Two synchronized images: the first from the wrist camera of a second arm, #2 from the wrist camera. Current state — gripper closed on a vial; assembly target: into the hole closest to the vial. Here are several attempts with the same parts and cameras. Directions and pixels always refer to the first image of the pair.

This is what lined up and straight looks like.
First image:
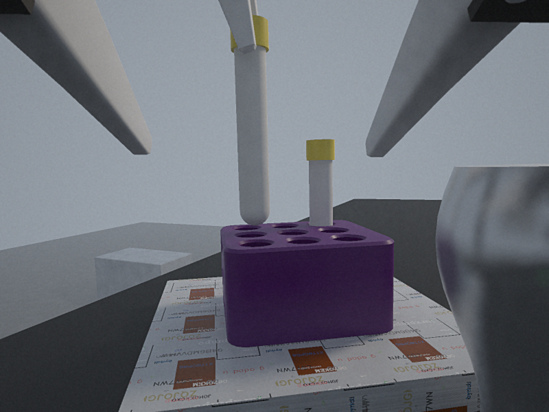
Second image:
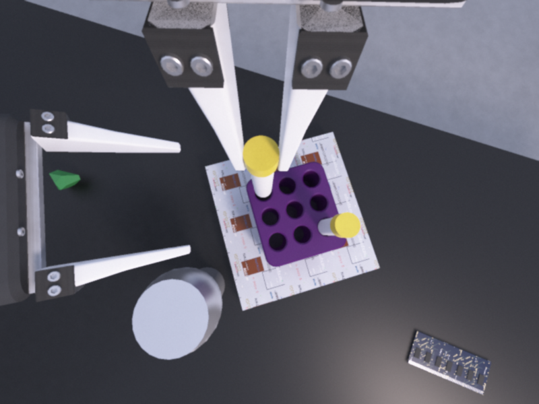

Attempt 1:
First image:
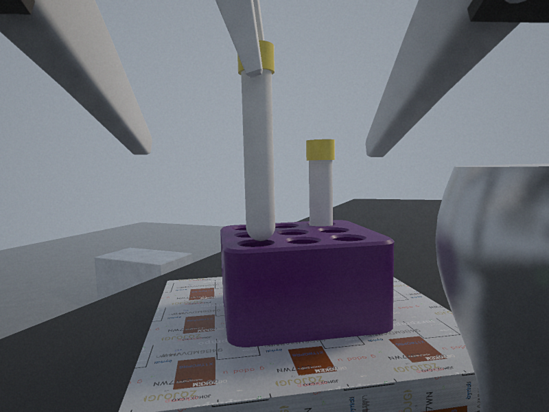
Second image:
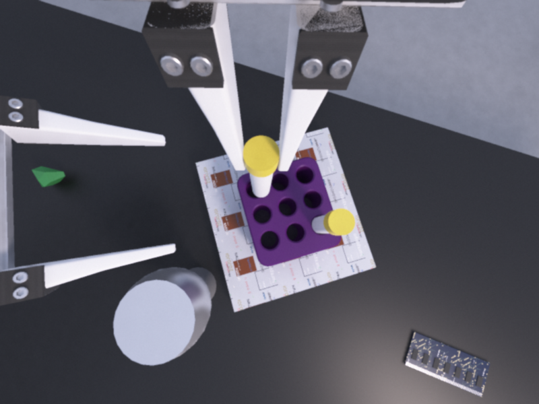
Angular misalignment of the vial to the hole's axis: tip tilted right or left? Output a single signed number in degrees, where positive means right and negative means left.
0

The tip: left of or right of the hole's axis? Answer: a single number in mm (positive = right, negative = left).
3.0

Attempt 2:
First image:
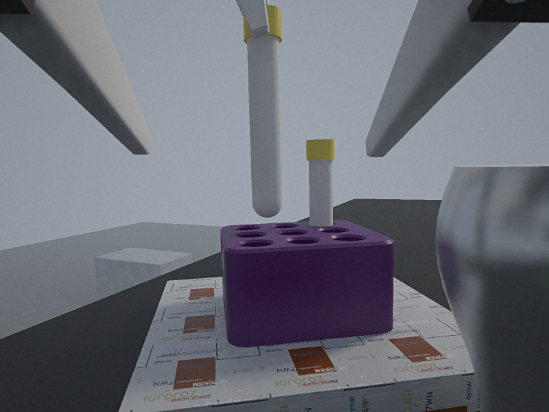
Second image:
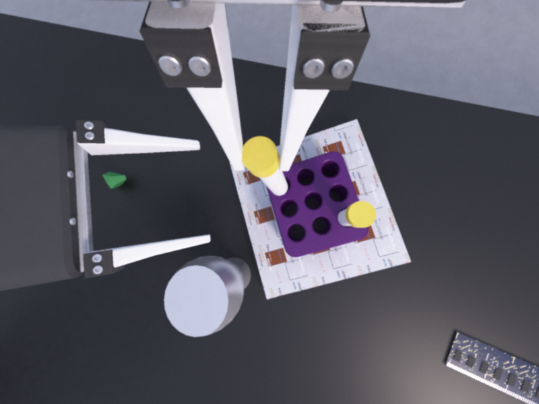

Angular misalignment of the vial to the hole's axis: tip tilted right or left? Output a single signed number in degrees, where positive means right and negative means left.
0

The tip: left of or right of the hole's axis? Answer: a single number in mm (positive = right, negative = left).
7.1
